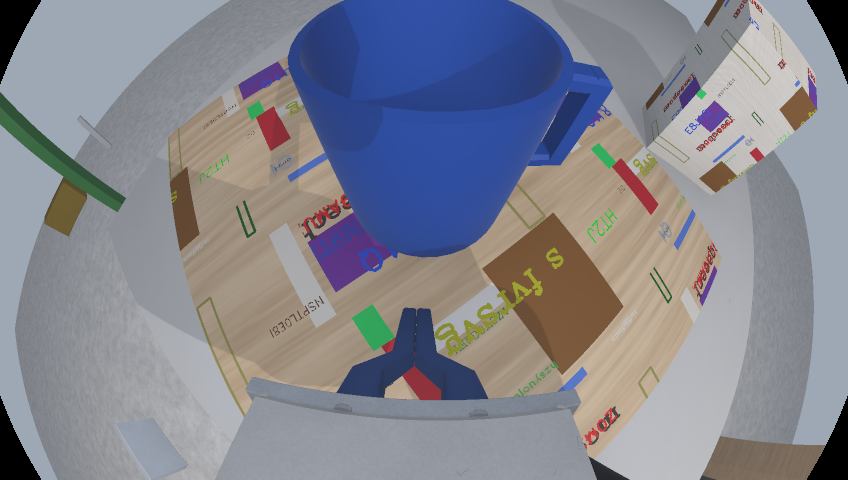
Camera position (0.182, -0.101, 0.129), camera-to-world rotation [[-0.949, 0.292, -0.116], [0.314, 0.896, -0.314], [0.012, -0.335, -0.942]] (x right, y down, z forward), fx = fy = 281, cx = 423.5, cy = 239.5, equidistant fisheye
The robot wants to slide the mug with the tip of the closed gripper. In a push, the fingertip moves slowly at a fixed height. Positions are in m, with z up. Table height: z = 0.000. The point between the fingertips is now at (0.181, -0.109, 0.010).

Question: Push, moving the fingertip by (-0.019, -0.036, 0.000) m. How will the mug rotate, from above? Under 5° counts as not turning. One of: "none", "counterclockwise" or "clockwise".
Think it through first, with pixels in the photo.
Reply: The push goes from (416, 317) to (430, 227).
In the photo, it goes mostly up.
The center of mass is at (442, 135). Projected to the push's height, it's at (438, 171).
The push's line passes through the center of mass.
Pushing up, through the center of mass, slides it with almost no turn.
Answer: none
